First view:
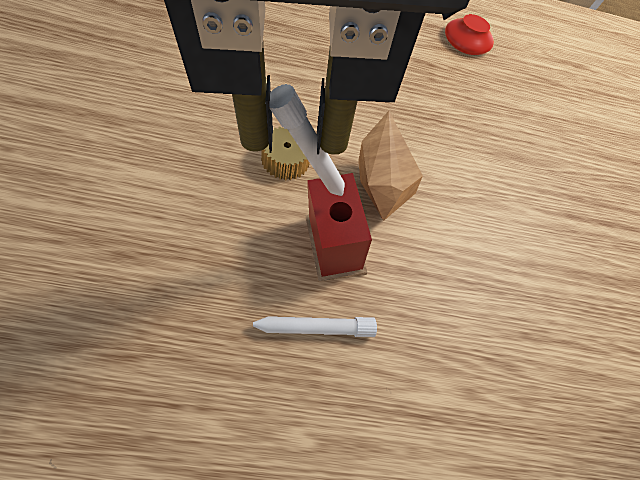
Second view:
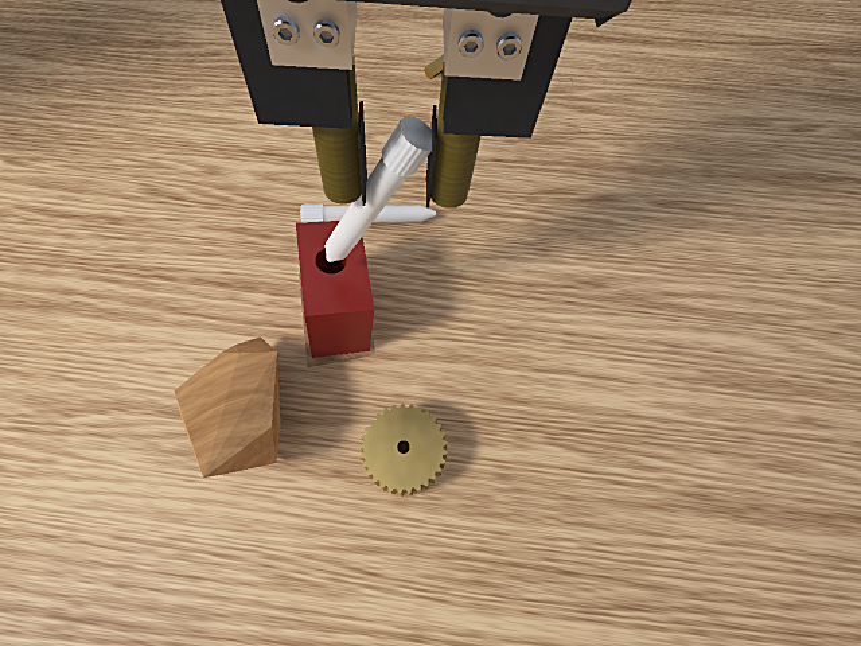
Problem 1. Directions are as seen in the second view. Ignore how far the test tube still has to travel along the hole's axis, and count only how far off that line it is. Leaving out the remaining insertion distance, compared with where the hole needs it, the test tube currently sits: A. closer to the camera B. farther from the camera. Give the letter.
A
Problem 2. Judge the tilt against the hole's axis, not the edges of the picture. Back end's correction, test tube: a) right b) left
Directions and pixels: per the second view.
b
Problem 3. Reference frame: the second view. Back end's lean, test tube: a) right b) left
a
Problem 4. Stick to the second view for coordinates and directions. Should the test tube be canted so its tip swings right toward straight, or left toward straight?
Right
